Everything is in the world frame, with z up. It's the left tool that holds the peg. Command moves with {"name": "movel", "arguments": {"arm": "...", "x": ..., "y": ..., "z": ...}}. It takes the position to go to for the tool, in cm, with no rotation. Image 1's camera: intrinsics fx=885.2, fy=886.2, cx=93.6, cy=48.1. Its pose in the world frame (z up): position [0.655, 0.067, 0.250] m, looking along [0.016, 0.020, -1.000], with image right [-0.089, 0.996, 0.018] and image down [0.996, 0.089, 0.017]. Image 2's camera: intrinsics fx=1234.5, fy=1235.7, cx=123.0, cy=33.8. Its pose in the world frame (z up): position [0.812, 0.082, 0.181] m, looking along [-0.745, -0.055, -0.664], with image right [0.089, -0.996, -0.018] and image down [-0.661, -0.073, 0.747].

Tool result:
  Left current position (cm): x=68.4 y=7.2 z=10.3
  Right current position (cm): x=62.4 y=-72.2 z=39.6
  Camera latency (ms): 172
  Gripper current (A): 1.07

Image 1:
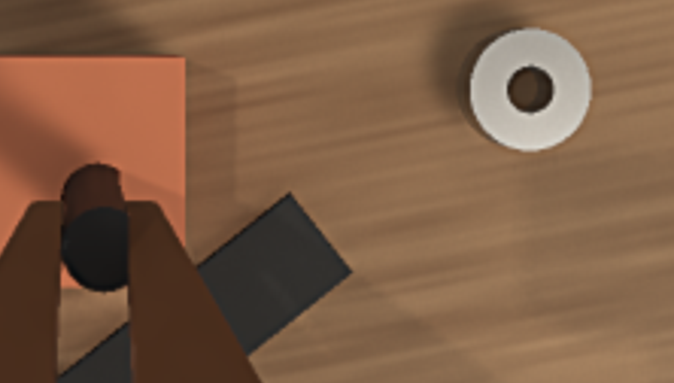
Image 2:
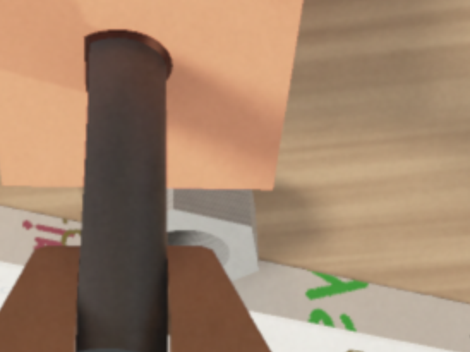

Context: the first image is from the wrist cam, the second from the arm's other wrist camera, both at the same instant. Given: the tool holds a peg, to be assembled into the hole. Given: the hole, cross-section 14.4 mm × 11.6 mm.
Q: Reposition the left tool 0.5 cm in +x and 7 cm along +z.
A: {"name": "movel", "arguments": {"arm": "left", "x": 68.9, "y": 7.2, "z": 17.3}}
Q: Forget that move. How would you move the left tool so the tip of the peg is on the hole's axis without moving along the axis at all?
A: {"name": "movel", "arguments": {"arm": "left", "x": 68.5, "y": 7.2, "z": 10.3}}
